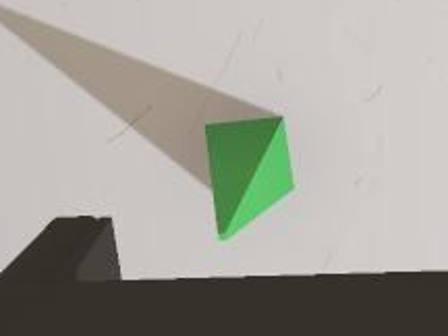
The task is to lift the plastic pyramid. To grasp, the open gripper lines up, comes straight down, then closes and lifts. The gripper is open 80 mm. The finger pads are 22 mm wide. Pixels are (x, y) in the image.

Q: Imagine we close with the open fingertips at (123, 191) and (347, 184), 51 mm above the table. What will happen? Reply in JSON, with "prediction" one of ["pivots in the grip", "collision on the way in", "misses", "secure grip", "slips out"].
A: {"prediction": "secure grip"}
